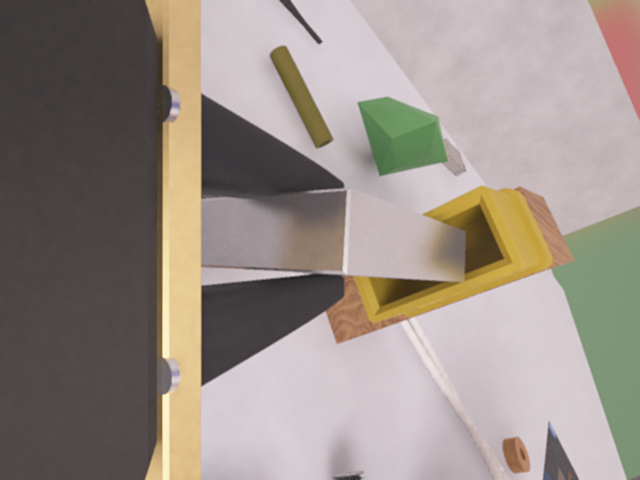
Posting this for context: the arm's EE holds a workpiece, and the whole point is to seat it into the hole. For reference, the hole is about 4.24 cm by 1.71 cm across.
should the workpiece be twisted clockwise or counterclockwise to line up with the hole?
counterclockwise
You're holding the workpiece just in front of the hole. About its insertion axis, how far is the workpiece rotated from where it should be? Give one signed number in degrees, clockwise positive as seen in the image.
+23°
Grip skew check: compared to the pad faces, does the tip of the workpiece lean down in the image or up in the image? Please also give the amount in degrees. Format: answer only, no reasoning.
down, 6°
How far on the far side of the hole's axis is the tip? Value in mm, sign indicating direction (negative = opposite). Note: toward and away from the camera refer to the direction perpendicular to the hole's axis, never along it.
6.2
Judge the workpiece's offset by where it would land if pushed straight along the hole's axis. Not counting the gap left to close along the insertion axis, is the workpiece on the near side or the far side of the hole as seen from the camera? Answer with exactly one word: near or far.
far
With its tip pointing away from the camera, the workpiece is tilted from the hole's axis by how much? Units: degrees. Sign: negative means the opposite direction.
1
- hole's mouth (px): [423, 259]
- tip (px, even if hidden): [400, 255]
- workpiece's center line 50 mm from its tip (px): [305, 239]
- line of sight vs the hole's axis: 22°
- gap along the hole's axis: 2.8 mm
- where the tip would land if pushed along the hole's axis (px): [404, 255]
